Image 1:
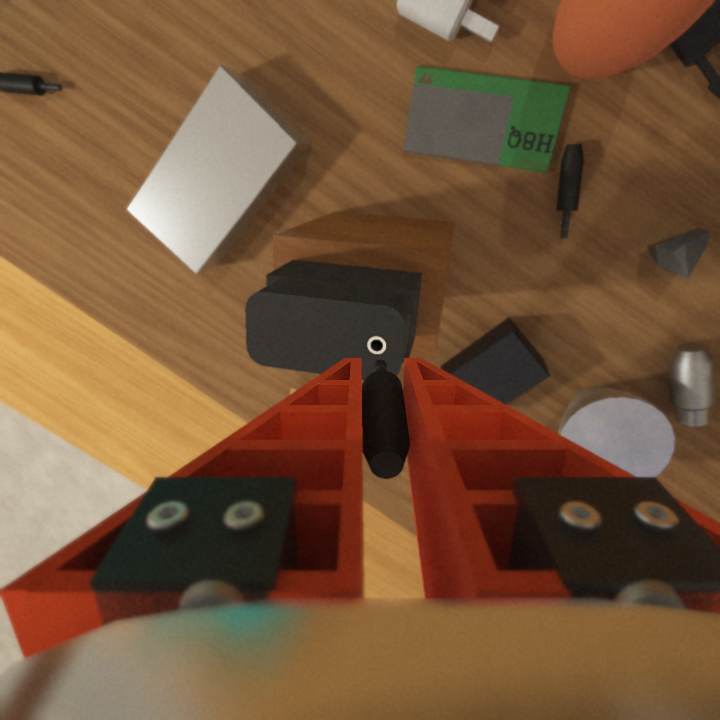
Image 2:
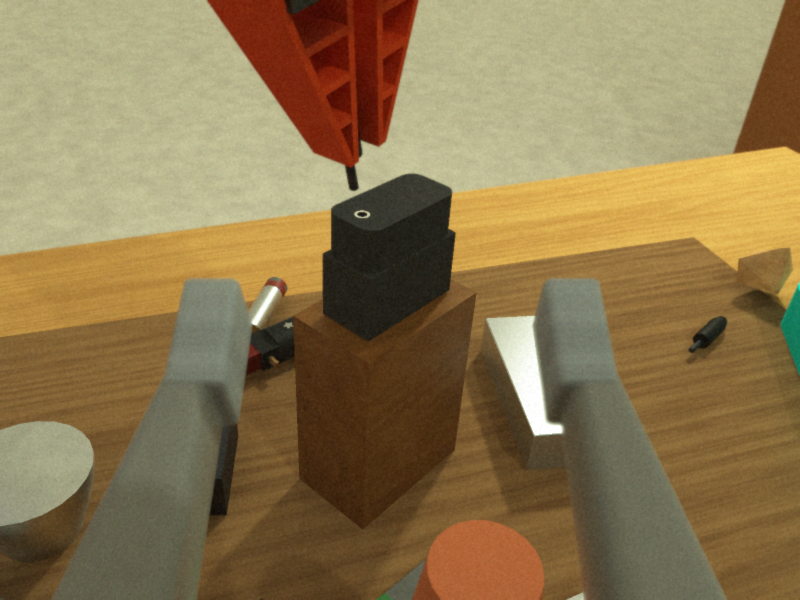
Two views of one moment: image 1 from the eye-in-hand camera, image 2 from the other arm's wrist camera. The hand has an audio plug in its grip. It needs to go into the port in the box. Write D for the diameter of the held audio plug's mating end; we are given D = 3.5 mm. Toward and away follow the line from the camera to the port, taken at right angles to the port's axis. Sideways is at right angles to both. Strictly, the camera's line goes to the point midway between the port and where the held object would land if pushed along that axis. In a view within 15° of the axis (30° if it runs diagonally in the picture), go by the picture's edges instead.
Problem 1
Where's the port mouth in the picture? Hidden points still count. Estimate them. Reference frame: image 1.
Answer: (376, 345)
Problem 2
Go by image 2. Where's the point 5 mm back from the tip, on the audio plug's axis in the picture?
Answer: (352, 177)
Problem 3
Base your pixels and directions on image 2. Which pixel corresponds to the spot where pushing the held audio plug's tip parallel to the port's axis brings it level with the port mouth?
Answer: (353, 215)
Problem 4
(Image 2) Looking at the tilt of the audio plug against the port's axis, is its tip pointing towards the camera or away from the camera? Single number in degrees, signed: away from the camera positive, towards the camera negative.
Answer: 6
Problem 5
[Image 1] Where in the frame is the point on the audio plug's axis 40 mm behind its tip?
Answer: (385, 450)
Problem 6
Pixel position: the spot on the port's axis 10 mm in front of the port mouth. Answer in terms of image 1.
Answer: (370, 357)
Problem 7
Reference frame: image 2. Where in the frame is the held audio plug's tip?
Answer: (354, 189)
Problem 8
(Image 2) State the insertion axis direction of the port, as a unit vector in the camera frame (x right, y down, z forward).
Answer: [-0.05, 0.82, 0.58]
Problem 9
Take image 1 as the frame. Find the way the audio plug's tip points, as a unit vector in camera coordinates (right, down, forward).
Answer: [0.01, -0.44, 0.90]
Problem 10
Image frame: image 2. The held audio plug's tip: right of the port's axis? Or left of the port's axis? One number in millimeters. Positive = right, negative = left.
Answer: -3.1
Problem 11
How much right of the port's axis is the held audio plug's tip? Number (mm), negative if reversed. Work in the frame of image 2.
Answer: -3.1
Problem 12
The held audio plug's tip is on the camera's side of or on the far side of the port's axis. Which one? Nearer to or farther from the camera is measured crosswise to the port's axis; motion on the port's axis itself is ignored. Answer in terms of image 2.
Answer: Camera's side
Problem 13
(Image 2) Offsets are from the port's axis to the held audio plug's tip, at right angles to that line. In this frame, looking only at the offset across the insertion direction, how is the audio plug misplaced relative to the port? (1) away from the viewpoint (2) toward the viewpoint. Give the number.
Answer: 2
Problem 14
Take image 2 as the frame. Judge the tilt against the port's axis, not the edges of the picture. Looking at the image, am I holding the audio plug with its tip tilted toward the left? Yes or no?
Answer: No
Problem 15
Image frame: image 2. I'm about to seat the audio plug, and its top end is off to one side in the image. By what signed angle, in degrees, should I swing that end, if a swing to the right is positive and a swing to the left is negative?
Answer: 10°
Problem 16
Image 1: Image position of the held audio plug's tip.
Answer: (380, 364)
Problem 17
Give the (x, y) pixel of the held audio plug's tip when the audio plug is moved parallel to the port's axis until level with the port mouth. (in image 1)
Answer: (386, 350)
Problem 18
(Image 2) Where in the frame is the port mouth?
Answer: (362, 214)
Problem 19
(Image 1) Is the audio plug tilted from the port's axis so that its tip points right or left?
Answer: Left
